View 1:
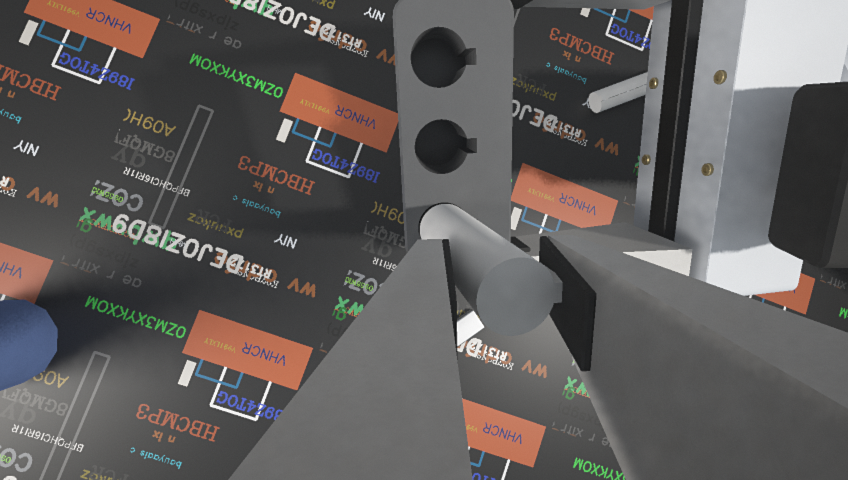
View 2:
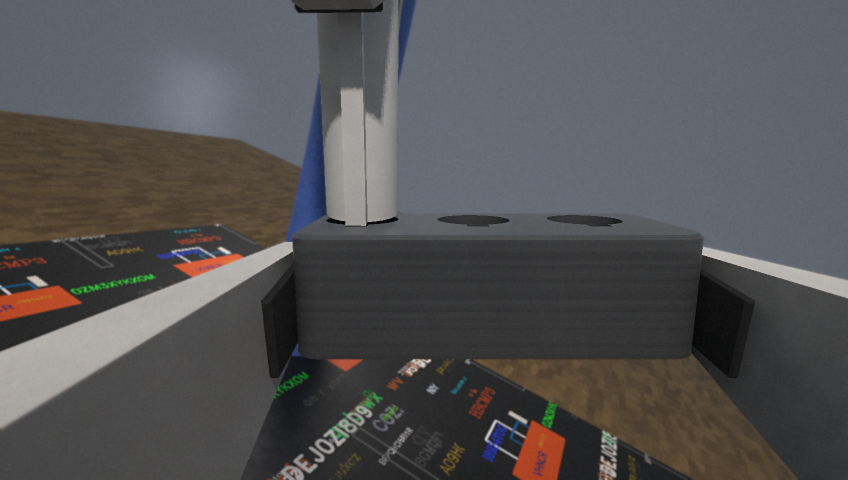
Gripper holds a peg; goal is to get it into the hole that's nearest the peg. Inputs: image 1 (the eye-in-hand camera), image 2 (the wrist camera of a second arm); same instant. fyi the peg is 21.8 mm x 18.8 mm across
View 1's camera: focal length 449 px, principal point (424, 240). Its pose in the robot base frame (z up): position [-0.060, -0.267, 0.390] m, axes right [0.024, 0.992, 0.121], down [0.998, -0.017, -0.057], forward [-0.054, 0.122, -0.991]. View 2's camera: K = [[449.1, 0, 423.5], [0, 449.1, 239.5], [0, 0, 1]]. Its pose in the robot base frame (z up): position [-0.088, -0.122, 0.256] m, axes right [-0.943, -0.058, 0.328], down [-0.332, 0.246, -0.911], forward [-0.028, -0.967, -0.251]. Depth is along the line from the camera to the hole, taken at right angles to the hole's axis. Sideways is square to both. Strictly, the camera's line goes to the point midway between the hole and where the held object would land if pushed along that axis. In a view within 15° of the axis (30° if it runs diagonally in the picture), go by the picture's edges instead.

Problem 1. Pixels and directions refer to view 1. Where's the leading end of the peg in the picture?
(444, 228)

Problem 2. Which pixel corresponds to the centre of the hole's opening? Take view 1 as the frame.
(443, 227)

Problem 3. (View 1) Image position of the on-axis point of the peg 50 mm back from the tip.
(489, 271)

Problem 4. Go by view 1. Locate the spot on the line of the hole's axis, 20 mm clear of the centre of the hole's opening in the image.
(449, 242)

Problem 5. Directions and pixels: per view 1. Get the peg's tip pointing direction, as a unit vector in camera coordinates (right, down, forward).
[-0.19, -0.25, 0.95]

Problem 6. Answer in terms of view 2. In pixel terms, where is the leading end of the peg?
(362, 212)

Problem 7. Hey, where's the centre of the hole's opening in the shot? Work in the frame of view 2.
(362, 219)

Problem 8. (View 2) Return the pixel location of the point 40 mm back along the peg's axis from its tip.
(358, 50)

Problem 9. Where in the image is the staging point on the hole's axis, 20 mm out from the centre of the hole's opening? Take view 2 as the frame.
(360, 143)

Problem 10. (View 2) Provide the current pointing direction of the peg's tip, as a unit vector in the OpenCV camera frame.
[-0.02, 0.95, 0.31]

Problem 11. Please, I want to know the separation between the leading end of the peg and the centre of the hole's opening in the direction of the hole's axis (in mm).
1.9 mm

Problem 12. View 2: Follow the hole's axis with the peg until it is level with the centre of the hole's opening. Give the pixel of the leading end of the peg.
(362, 219)

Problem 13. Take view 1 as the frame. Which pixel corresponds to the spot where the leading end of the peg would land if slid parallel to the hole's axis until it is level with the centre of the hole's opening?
(444, 227)

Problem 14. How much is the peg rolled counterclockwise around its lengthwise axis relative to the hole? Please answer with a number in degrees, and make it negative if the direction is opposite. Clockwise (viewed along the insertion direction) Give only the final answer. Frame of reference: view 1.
0

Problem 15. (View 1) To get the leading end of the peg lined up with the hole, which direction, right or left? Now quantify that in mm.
Left, 0.1 mm

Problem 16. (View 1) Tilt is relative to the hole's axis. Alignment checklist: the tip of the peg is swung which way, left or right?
left

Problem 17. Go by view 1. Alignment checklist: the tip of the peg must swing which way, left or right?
right
